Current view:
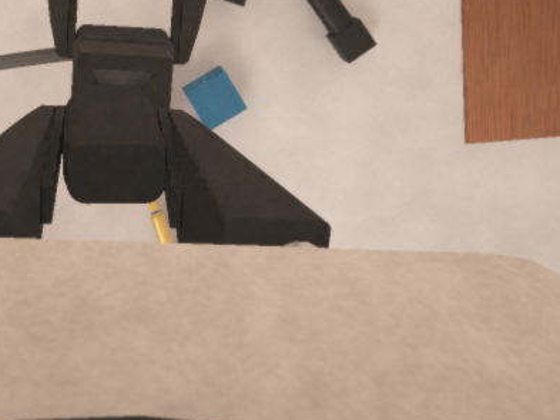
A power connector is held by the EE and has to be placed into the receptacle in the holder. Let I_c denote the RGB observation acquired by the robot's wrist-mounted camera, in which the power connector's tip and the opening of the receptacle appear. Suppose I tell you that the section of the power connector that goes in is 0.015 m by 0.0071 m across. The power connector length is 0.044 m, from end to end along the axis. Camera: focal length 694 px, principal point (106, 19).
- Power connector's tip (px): (105, 99)
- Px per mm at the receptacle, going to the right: 4.2
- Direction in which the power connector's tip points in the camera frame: [-0.04, -0.15, 0.99]
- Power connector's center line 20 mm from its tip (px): (109, 127)
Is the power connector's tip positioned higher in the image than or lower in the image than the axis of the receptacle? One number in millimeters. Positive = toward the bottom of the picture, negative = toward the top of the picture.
0.0
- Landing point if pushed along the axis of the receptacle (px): (105, 85)
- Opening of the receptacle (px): (123, 85)
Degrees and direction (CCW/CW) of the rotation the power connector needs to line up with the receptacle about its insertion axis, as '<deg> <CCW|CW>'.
3 CW
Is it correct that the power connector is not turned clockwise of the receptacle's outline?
Yes
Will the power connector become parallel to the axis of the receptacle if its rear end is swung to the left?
Yes
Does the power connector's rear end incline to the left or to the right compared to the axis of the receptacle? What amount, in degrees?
2° right
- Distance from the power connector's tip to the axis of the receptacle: 4.3 mm
